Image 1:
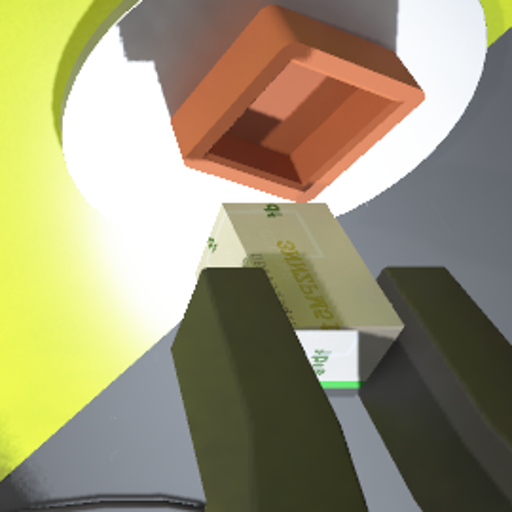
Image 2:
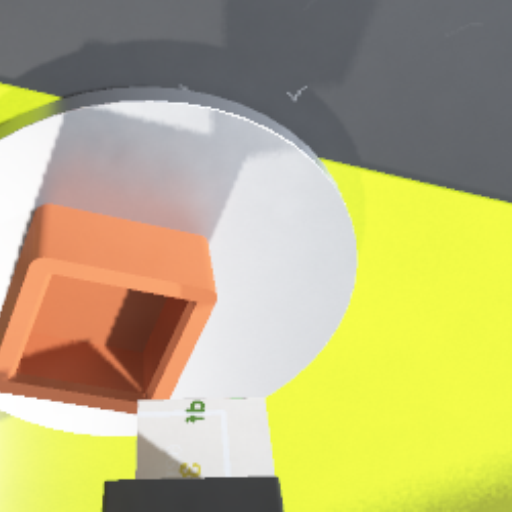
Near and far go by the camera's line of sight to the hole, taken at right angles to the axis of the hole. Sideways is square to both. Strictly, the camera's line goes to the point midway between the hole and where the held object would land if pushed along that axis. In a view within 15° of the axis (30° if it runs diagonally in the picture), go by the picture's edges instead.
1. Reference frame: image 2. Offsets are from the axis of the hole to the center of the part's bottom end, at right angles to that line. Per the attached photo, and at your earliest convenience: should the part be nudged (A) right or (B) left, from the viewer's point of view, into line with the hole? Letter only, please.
B
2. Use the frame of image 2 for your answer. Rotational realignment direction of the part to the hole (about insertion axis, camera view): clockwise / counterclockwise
clockwise
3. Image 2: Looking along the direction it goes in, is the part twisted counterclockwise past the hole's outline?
Yes.
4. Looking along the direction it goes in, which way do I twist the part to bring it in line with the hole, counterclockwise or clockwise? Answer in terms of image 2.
Twist it 21° clockwise.
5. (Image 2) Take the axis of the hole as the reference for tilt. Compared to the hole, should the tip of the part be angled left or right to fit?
Left.
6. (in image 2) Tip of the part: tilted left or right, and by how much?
Right by 4°
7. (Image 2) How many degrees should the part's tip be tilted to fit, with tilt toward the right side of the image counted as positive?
-4°
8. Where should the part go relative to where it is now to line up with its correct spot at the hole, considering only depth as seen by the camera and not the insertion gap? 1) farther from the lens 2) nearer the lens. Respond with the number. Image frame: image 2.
2
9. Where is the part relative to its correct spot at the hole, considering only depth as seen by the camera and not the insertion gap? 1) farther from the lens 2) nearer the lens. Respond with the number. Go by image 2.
1
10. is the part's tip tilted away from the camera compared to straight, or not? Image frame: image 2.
yes
